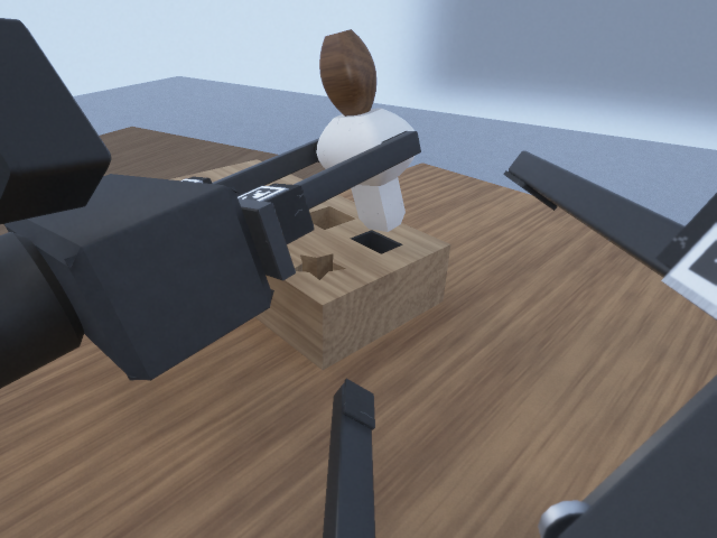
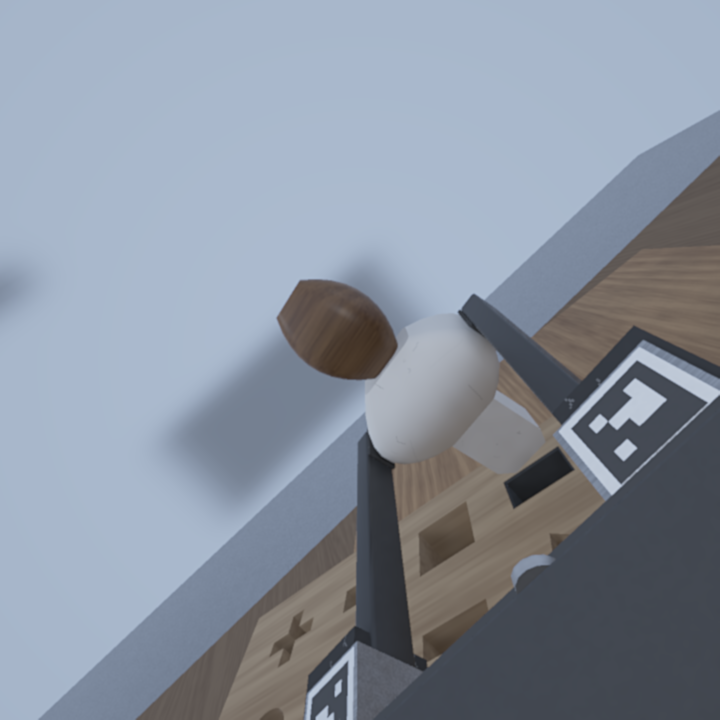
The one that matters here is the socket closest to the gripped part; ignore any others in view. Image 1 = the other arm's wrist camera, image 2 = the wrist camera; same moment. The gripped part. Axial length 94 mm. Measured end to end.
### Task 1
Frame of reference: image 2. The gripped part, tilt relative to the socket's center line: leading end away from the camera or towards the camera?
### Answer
away
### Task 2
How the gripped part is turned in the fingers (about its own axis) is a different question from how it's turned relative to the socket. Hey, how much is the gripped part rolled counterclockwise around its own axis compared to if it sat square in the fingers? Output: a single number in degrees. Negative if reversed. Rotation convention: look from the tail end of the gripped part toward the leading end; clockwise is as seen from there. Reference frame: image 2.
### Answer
0.0
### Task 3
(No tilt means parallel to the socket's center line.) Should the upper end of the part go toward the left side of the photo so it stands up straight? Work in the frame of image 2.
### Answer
No
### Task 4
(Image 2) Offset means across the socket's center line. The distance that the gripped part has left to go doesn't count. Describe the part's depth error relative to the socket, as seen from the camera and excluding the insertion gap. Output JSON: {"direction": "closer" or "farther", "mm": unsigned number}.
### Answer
{"direction": "farther", "mm": 2.0}
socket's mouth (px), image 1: [376, 241]
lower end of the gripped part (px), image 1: [384, 226]
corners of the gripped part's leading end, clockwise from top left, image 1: [368, 228], [381, 221], [400, 224], [388, 232]
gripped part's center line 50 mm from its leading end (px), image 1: [361, 131]
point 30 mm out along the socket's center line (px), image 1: [379, 187]
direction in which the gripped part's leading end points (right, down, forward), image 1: [0.24, 0.88, 0.42]
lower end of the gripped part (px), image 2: [525, 449]
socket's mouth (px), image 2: [536, 476]
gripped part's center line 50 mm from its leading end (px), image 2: [407, 374]
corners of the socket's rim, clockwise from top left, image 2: [505, 482], [556, 448], [572, 469], [514, 506]
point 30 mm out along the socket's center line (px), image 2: [481, 412]
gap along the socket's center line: 9.0 mm
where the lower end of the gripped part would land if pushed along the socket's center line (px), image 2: [541, 468]
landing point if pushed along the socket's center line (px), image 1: [383, 242]
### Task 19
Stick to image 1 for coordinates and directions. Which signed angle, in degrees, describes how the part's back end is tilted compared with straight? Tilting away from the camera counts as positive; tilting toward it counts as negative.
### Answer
+3.4°
